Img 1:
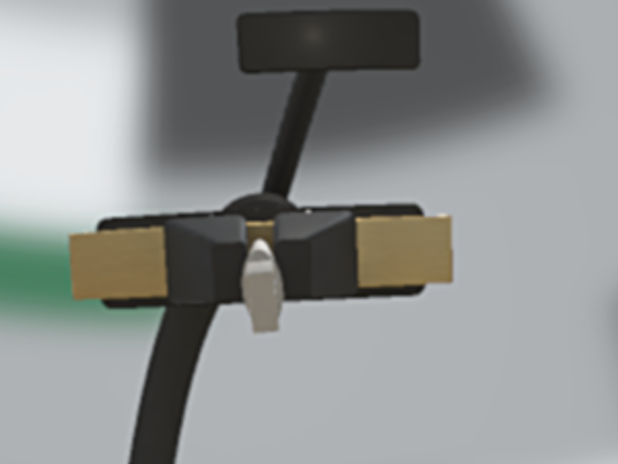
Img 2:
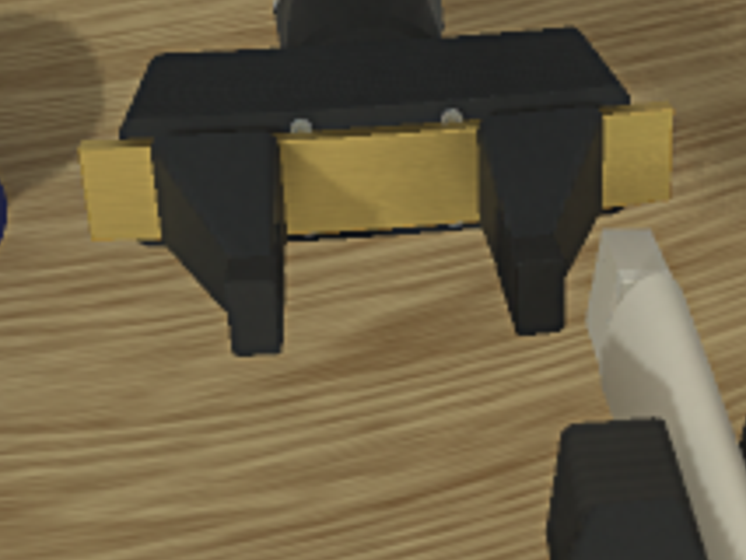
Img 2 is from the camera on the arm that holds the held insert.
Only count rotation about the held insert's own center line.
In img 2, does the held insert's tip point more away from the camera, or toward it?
away

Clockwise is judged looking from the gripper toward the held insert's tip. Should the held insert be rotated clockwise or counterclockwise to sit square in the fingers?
counterclockwise
